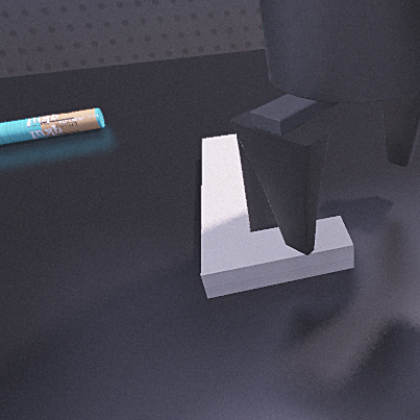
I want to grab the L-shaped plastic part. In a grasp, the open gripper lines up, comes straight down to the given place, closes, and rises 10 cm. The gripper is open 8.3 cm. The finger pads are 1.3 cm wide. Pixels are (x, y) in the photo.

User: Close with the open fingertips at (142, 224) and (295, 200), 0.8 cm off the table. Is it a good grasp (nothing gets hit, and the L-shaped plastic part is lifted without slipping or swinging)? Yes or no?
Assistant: Yes
